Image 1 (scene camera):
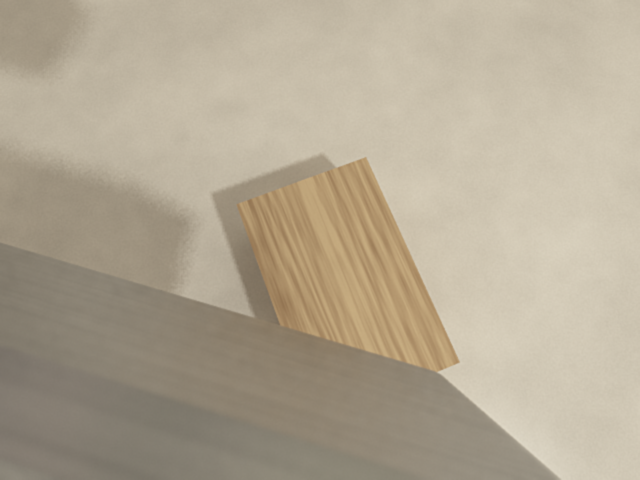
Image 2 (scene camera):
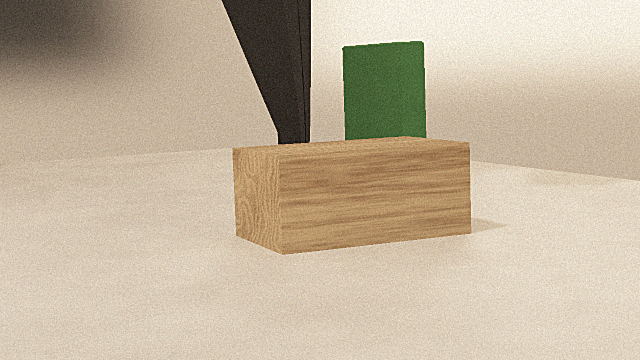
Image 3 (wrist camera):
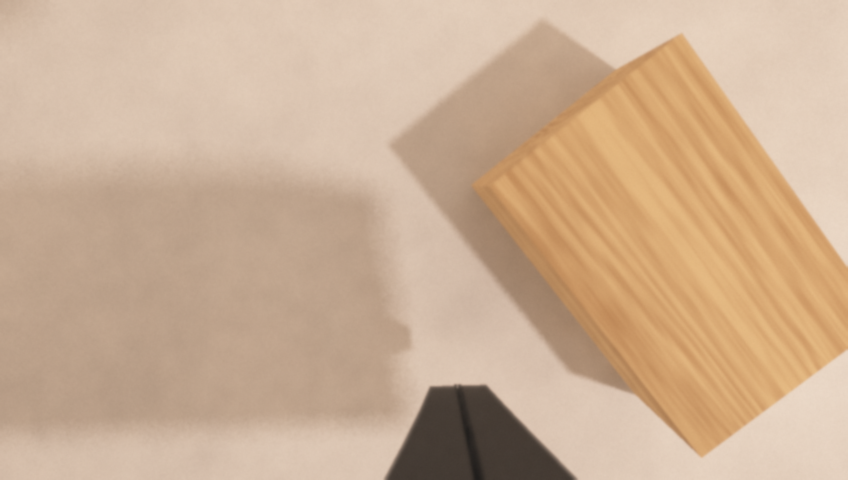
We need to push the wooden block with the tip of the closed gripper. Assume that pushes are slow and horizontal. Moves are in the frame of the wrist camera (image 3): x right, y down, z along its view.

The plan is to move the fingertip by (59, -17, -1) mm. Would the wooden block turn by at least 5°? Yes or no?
Yes

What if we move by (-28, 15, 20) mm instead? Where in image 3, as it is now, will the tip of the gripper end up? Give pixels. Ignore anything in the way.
(352, 427)
